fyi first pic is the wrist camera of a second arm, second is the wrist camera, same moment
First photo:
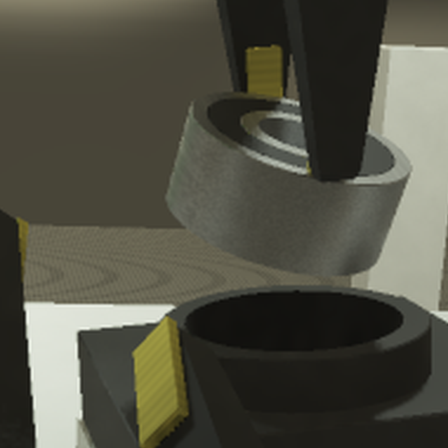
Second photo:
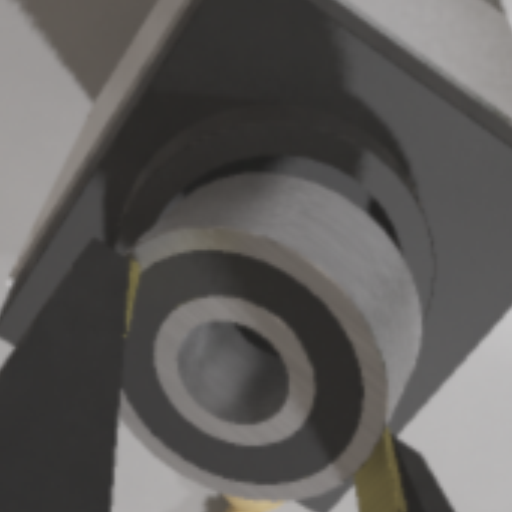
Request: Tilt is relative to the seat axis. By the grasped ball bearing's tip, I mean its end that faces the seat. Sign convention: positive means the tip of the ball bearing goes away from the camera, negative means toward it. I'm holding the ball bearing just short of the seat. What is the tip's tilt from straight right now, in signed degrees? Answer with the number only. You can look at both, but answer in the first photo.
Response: 11
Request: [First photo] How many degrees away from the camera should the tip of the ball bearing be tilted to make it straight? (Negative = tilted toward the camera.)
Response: -11°
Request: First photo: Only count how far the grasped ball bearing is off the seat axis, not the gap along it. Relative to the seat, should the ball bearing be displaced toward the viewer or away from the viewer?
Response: Away from the viewer
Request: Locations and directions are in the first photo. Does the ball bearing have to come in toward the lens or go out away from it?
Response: out
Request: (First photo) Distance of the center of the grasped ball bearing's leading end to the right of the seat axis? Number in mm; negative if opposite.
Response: -4
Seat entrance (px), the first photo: [292, 318]
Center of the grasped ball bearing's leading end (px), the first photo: [272, 221]
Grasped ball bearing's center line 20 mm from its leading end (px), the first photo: [300, 135]
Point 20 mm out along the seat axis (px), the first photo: [289, 229]
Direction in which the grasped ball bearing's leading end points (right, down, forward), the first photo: [-0.21, 0.87, 0.45]
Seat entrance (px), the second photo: [273, 280]
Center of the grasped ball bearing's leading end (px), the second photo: [278, 310]
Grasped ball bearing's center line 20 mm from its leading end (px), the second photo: [232, 373]
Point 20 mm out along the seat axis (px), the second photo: [276, 332]
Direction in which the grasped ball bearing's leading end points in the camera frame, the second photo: [0.36, -0.48, 0.80]
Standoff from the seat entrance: 23 mm
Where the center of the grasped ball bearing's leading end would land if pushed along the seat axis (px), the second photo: [275, 252]
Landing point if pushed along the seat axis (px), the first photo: [275, 324]
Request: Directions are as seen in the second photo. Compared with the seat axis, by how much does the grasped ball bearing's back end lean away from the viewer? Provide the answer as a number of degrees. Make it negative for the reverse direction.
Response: 1
